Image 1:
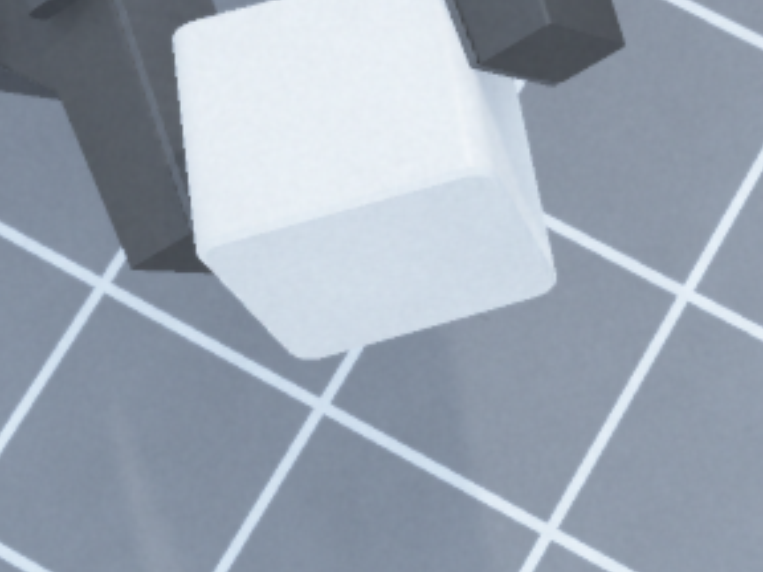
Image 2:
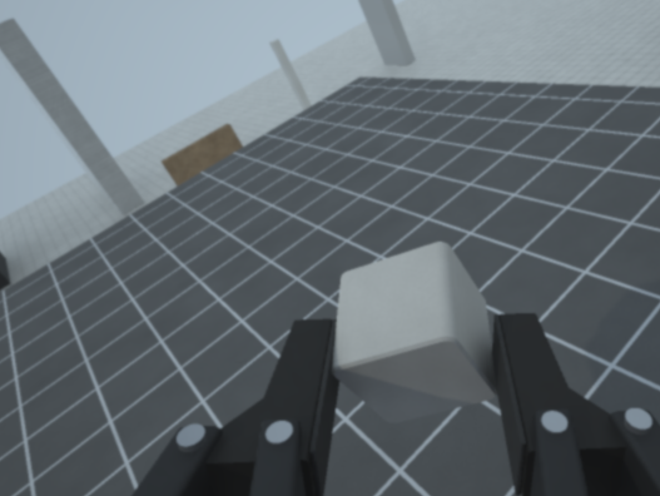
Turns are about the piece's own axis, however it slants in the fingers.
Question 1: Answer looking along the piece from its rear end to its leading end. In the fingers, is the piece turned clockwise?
no
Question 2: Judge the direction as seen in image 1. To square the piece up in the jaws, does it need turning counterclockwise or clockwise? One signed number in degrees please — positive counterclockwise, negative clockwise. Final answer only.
24
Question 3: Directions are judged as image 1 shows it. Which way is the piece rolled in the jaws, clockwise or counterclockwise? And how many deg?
24° clockwise
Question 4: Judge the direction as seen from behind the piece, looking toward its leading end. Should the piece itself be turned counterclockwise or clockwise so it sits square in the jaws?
clockwise
